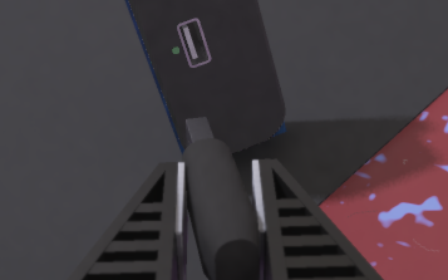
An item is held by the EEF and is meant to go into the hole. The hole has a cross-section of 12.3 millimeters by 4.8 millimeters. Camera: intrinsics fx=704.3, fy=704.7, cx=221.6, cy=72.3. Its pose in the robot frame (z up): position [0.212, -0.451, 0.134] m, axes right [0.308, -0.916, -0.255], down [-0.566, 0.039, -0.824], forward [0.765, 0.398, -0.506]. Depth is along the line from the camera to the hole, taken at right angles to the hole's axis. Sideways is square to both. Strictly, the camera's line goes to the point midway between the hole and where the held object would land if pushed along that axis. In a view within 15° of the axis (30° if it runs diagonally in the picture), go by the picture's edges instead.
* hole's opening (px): (194, 43)
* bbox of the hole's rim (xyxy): [179, 20, 209, 66]
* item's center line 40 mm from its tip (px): (235, 262)
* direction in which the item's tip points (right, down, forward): [-0.18, -0.38, 0.91]
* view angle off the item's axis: 29°
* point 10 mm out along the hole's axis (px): (202, 59)
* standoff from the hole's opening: 43.6 mm
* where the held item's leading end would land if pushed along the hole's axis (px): (160, 53)
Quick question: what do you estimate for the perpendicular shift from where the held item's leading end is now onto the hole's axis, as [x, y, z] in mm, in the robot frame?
[5.1, -7.6, -0.5]
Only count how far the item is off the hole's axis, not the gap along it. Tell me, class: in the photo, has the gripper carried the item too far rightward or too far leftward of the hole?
It has carried it too far leftward.
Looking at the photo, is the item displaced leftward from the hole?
Yes
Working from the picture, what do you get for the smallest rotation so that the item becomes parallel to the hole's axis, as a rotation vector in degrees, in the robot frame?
[3, -5, 3]
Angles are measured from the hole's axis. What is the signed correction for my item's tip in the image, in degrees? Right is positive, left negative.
-2°
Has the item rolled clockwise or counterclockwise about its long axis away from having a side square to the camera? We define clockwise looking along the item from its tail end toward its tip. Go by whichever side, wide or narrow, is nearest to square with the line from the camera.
clockwise
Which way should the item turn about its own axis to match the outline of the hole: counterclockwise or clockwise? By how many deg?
counterclockwise, 14°
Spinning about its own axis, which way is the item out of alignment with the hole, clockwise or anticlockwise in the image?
It's out clockwise.
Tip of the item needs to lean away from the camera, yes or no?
No
